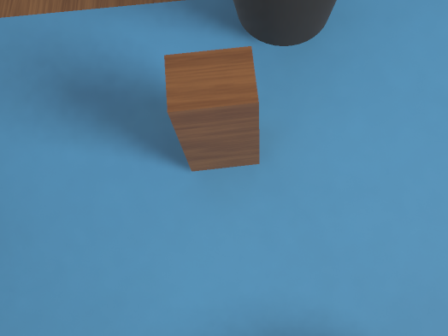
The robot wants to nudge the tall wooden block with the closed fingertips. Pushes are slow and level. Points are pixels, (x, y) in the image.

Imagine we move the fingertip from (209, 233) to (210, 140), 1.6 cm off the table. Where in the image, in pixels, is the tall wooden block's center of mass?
(217, 116)

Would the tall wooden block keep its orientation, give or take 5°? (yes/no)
no
